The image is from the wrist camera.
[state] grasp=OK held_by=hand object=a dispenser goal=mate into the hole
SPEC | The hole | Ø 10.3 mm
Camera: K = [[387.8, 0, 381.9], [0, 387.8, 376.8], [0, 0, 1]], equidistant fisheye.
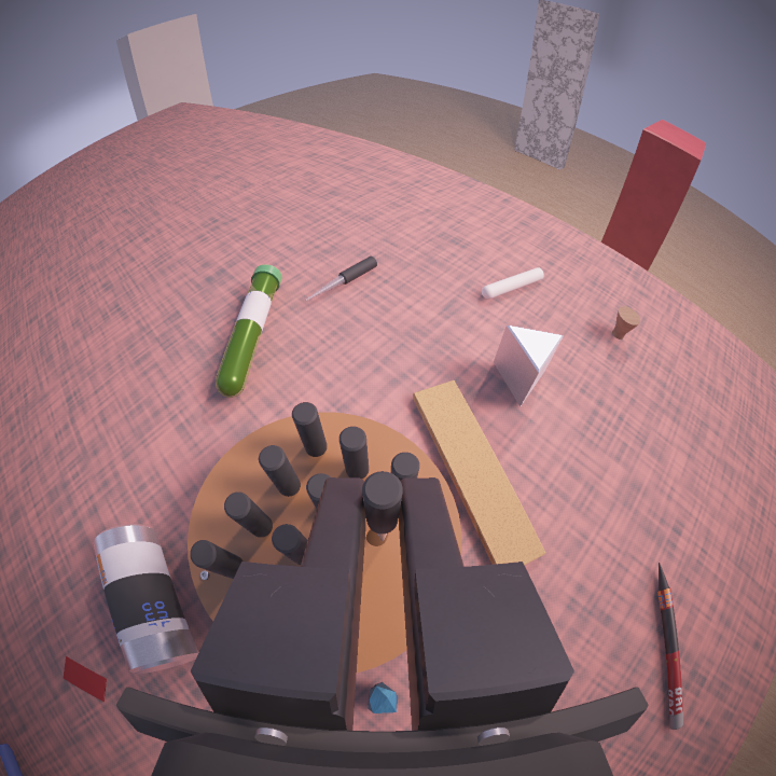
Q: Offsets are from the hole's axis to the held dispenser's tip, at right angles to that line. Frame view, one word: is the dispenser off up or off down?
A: down
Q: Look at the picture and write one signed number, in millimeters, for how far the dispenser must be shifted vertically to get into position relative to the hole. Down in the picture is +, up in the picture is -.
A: -1.7 mm
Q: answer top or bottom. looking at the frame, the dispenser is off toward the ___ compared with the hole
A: bottom
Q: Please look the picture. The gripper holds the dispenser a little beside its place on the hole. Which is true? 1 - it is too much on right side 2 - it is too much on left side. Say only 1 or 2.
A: 1
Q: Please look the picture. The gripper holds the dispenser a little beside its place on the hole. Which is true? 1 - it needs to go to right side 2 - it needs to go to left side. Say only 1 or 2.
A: 2
